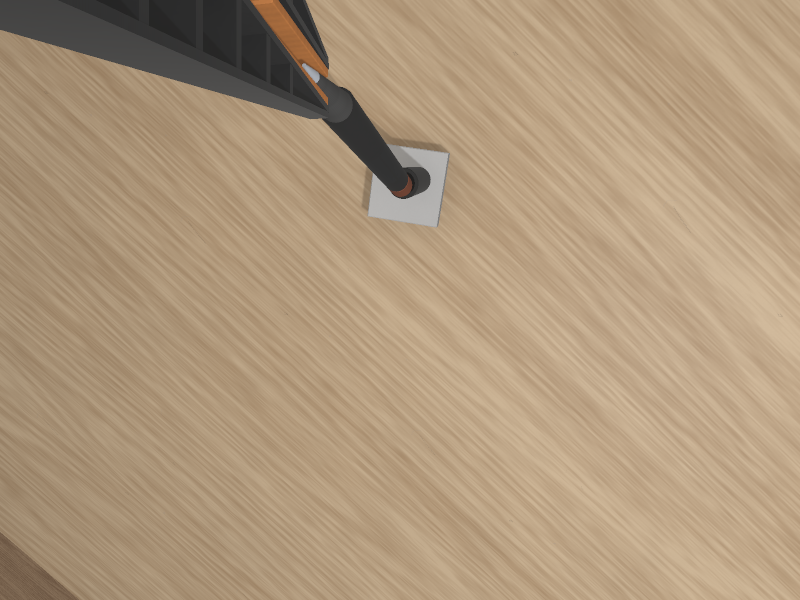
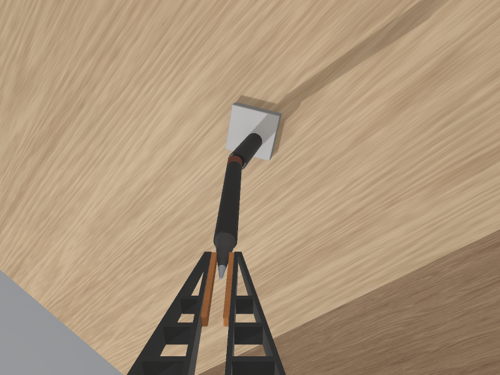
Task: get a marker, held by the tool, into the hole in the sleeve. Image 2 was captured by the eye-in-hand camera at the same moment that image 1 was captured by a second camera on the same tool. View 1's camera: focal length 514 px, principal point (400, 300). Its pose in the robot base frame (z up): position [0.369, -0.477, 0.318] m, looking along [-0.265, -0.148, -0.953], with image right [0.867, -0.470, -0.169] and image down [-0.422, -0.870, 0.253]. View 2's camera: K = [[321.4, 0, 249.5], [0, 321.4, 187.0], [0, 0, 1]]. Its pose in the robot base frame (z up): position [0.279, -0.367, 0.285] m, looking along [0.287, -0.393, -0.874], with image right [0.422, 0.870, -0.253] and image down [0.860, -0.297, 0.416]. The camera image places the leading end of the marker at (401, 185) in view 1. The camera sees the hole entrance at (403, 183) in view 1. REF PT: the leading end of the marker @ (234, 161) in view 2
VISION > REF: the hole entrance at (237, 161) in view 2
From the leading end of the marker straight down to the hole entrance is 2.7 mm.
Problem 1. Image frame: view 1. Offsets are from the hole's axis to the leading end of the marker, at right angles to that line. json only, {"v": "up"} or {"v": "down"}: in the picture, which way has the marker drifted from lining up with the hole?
{"v": "down"}

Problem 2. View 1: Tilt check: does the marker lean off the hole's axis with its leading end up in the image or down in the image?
down

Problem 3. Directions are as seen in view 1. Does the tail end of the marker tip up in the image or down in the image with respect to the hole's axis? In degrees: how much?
up, 15 degrees

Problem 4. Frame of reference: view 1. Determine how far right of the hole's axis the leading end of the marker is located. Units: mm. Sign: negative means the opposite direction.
-0.4

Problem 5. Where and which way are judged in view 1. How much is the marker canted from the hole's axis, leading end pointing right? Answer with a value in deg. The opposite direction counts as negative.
1

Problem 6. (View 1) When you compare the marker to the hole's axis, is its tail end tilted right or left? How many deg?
left, 1 degree
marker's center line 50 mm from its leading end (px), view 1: (378, 157)
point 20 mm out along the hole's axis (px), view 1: (395, 184)
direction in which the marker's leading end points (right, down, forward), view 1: [0.18, 0.00, 0.98]
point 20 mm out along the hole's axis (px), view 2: (229, 171)
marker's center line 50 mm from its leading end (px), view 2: (231, 190)
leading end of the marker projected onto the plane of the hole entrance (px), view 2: (235, 160)
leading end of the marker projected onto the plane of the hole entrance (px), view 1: (402, 185)
